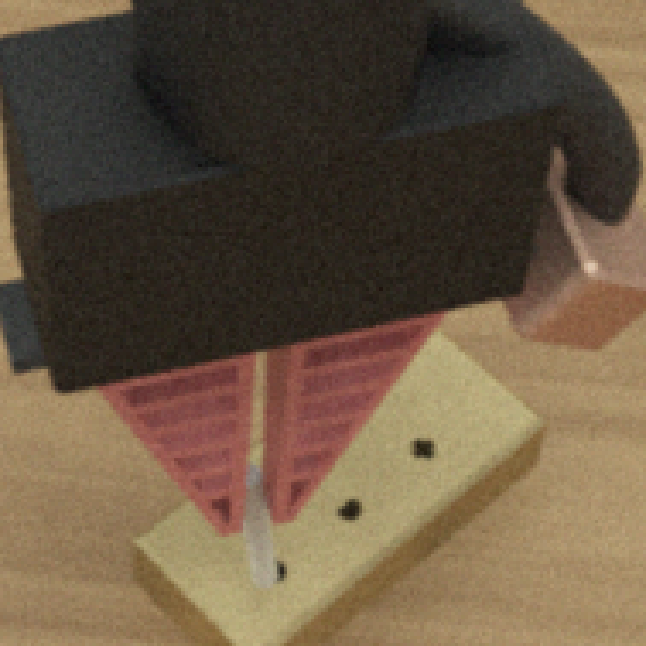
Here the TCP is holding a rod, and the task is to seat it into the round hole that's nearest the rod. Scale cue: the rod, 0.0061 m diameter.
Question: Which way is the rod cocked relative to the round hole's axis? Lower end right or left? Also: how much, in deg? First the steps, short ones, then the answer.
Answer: Lower end at (264, 576)
30 mm back along its center line: (254, 517)
If it were straight, that would be at (269, 514)
The difference has a component of 14.1 px left
At about 4.47 px/mm, that's 14.1 / 4.47 = 3.2 mm
Its back end leans asin(3.2 / 30) = 6° that way, so its lower end points right
=> 6 degrees right
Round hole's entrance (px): (273, 571)
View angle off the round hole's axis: 28 degrees
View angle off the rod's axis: 26 degrees
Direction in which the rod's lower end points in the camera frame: [0.14, 0.58, 0.80]
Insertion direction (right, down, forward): [0.03, 0.60, 0.80]
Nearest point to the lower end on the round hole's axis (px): (273, 570)
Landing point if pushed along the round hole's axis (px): (264, 577)
